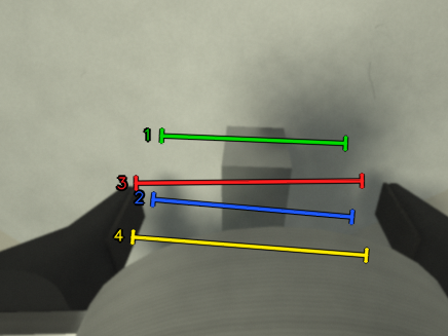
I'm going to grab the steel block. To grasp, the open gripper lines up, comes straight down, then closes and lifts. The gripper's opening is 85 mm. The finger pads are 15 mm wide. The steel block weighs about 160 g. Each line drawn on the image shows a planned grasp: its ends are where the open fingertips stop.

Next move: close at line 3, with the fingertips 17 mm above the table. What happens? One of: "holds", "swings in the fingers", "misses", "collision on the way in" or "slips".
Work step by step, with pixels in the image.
Open fingertips: (135, 183) and (362, 180)
Way in: clear.
The fingers overlap it by 11 mm from their tips.
Width at the pads: 22 mm
Once gripped, the pads press on it head-on.
Weight: about 160 g
Center of mass: (253, 180), 1 mm horizontally from the middle of where it's gripped
The pads can hold that.
Answer: holds
